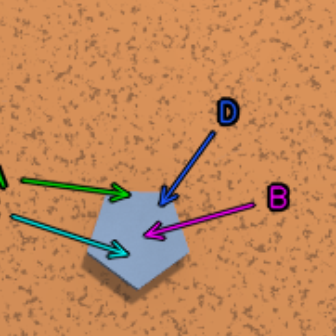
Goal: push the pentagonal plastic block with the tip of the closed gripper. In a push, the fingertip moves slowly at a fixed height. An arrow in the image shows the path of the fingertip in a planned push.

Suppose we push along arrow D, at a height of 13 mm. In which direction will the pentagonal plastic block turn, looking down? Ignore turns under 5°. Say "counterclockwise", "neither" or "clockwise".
neither
